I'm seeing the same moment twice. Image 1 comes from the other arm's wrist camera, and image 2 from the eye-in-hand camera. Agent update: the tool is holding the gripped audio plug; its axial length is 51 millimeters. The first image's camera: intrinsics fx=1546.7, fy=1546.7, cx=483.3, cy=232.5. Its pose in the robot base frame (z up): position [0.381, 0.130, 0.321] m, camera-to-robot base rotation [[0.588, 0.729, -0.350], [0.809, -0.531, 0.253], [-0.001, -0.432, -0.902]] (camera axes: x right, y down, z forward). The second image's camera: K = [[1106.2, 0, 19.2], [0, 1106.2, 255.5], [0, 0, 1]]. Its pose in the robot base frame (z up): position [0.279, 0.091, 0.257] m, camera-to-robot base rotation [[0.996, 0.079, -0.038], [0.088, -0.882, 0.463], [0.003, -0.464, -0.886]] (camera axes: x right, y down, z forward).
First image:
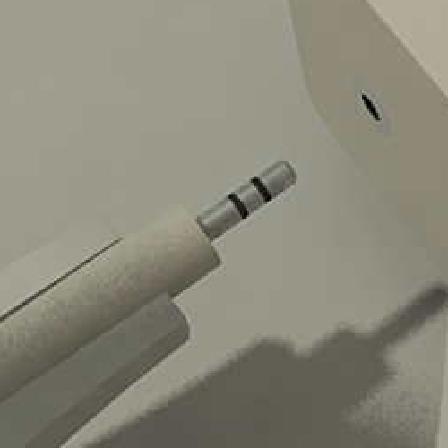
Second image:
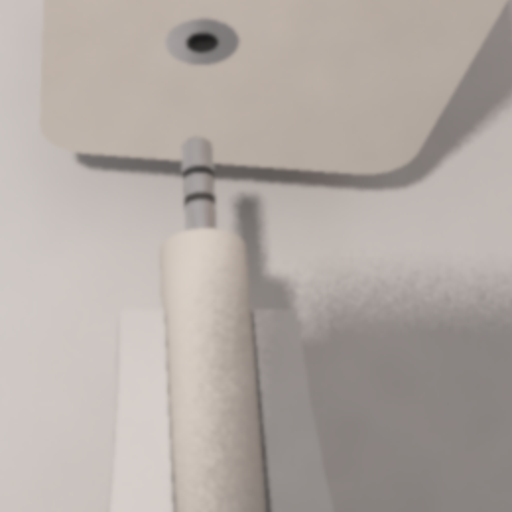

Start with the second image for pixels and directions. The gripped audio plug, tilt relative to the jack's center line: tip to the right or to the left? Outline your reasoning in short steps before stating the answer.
Tip at [196, 142]
30 mm back along its center line: [210, 386]
If it were straight, that would be at [192, 385]
The difference has a component of 17.6 px to the right
At about 9.82 px/mm, that's 17.6 / 9.82 = 1.8 mm
Its back end leans asin(1.8 / 30) = 3° that way, so its tip points to the left
Final answer: left

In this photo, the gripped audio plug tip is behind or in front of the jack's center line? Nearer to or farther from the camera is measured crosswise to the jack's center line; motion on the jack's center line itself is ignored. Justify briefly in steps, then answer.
The second image: tip at [196, 142], jack at [202, 42]
The first image: tip at [290, 169], jack at [371, 107]
Let g be the gap along the axis, d the offset away from the second image's camera, and s the offset to the right in the second image
s ≈ -0.5 mm
In the second image it looks 11.4 mm out along the axis: 0.78 g + 0.63 d = 11.4
In the first image it looks 12.6 mm out along the axis: 0.97 g + 0.19 d - 0.14 s = 12.6
Solving: g = 12.4 mm, d = 2.8 mm
Final answer: behind

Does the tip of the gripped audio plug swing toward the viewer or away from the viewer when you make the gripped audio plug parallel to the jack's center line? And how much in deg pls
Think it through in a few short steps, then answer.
Tip at [196, 142]
30 mm back along its center line: [210, 386]
If it were straight, that would be at [192, 385]
The difference has a component of 0.9 px away from the viewer
At about 3.57 px/mm, that's 0.9 / 3.57 = 0.3 mm
Its back end leans asin(0.3 / 30) = 1° that way, so its tip points toward the viewer
Final answer: away, 1°

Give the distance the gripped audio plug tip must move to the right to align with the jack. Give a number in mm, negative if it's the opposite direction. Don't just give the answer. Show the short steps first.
Tip at [196, 142], jack at [202, 42]
Gap along the axis ≈ 12.3 mm
Pushed straight in, it lands at [197, 57]
Its miss has a component of 4.0 px to the left
Scale that way ≈ 8.45 px/mm
Offset = 4.0 / 8.45 = 0.5 mm
Final answer: 0.5
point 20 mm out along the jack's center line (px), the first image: [235, 191]
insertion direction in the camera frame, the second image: [0.09, -0.88, 0.46]
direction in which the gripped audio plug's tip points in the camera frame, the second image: [0.03, -0.89, 0.46]
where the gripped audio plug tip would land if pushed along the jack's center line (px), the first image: [372, 118]
